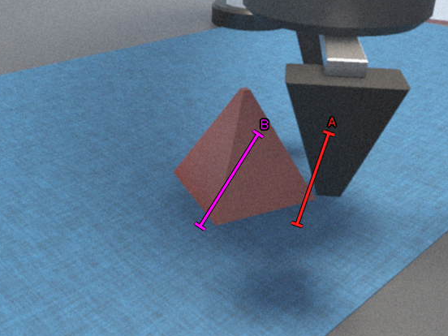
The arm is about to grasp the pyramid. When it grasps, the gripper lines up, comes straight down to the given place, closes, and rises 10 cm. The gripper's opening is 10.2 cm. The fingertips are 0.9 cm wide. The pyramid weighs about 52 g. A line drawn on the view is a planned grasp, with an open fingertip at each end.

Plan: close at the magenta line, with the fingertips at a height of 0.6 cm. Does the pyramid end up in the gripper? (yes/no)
no
